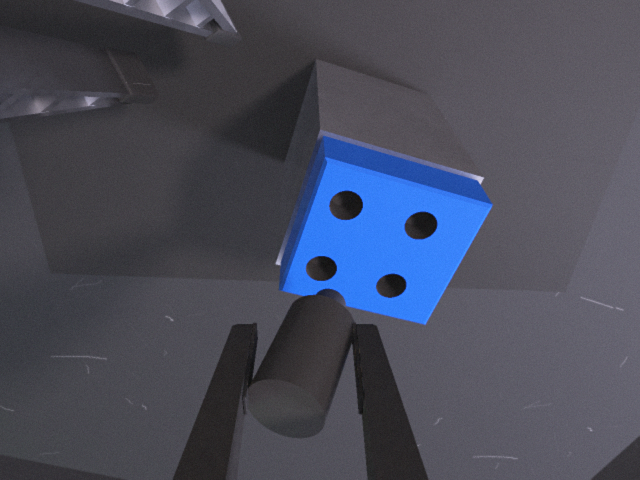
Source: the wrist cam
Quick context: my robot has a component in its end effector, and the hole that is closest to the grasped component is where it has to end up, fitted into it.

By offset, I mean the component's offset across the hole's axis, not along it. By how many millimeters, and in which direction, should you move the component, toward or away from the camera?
6.4 mm away from the camera
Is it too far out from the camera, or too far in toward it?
Too far in toward the camera, 6.4 mm.
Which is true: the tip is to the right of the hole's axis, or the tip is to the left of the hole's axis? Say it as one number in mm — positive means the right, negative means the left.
2.3
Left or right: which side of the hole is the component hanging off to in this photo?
right
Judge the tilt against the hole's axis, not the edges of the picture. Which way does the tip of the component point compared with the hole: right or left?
Right
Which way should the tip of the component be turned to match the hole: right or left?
Left
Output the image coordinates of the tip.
(330, 300)
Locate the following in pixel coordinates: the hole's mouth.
(321, 268)
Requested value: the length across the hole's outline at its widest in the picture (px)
31 px
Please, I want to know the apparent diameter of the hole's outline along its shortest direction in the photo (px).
25 px
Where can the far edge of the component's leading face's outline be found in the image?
(331, 312)
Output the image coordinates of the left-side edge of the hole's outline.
(305, 269)
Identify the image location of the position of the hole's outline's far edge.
(322, 281)
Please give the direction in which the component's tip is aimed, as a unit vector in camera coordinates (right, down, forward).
[0.29, -0.52, 0.80]
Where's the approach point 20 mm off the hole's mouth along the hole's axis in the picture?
(322, 308)
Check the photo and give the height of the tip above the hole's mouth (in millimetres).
24.3 mm
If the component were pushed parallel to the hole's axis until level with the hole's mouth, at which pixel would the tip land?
(327, 252)
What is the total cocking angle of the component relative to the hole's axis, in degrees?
17 degrees
